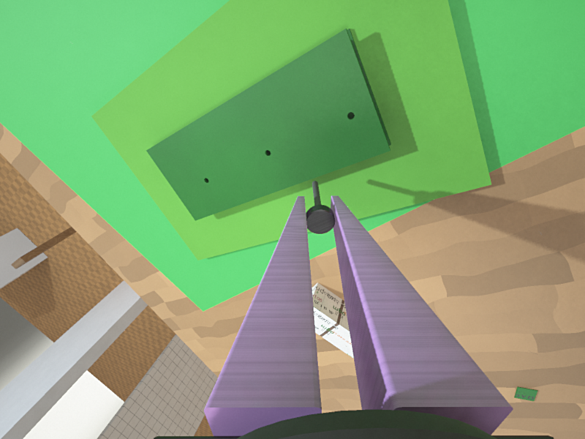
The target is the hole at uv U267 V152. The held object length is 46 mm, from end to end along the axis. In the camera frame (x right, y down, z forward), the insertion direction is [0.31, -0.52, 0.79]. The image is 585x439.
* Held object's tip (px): (315, 183)
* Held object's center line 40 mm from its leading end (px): (319, 216)
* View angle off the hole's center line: 30.7 degrees
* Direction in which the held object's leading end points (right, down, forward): [0.00, -0.56, 0.83]
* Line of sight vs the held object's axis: 27.1 degrees
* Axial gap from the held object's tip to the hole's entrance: 13 mm
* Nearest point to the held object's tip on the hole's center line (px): (260, 159)
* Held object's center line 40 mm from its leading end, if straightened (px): (296, 214)
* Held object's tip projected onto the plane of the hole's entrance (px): (319, 175)
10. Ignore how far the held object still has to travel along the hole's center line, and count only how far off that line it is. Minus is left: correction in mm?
-38 mm
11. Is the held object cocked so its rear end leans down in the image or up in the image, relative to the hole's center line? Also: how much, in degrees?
Down, 0.4 degrees
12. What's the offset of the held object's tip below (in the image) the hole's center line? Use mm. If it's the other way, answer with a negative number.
+12
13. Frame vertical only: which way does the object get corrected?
Toward the top
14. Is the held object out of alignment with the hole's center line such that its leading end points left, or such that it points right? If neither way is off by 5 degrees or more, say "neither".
Left
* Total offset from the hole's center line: 40 mm
